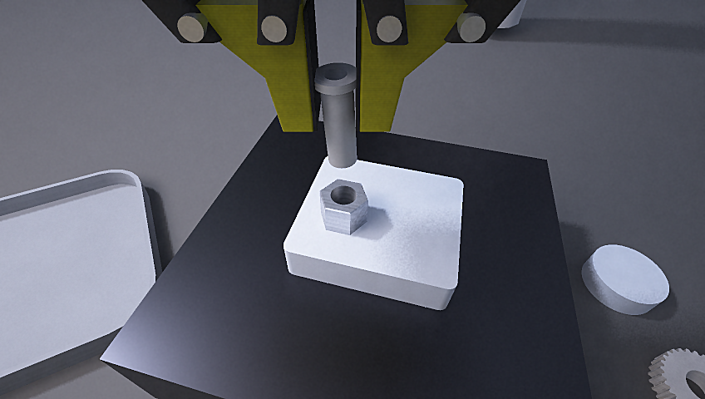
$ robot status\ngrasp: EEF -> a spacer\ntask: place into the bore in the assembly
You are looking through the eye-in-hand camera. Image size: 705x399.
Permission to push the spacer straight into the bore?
Not yet. Tilt the spacer's top 4° right, pivoting on its lower end. Move the spacer 11.3 mm away from the camera. Then push it straight in.
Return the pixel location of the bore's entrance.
(343,195)
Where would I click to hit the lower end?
(342,158)
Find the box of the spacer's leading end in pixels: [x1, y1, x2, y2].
[328, 149, 356, 168]
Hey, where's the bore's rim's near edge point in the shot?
(343,204)
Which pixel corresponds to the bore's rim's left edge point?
(330,194)
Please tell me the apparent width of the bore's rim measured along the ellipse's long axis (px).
26 px
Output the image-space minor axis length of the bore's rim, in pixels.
19 px
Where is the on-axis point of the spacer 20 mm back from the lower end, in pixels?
(337,93)
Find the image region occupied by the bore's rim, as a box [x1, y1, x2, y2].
[330, 185, 356, 204]
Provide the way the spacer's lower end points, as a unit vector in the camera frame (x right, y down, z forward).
[0.04, 0.67, 0.74]
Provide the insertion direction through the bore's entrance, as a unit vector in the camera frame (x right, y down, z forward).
[-0.02, 0.68, 0.73]
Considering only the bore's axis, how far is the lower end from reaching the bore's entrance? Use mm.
26.2 mm
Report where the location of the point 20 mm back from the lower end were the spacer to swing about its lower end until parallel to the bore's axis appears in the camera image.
(342,93)
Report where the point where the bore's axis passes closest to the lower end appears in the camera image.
(344,134)
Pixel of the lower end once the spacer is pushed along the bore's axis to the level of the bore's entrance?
(342,219)
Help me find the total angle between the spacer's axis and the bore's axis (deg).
4°
